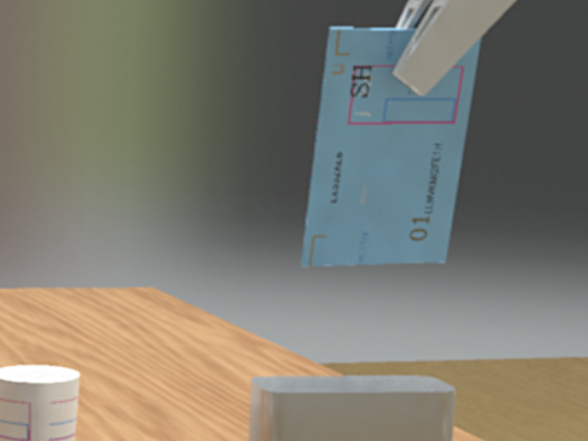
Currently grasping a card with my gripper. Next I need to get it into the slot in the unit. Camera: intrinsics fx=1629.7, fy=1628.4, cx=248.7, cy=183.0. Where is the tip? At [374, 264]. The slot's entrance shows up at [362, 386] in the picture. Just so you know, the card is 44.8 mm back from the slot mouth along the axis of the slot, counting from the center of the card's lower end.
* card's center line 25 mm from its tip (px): [383, 198]
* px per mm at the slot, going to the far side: 0.5
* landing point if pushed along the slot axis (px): [368, 390]
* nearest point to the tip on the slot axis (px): [367, 261]
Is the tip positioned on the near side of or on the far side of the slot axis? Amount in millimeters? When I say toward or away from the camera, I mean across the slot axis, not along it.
Can't tell exactly from this view: somewhere between 15.0 mm to the near side and 3.0 mm to the near side. I'd look again from closer, or from another side.
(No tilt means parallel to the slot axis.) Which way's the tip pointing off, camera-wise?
Away from the camera.
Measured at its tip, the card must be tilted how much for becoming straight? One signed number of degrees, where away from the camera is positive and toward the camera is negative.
-18°
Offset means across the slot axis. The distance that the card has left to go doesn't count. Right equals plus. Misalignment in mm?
2.2 mm
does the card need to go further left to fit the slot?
yes
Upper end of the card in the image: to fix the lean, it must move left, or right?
left
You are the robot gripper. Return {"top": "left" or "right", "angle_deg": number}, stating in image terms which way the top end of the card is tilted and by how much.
{"top": "right", "angle_deg": 5}
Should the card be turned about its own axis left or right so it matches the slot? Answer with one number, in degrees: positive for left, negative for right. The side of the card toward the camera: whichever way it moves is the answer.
+3
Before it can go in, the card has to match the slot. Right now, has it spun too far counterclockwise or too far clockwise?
counterclockwise
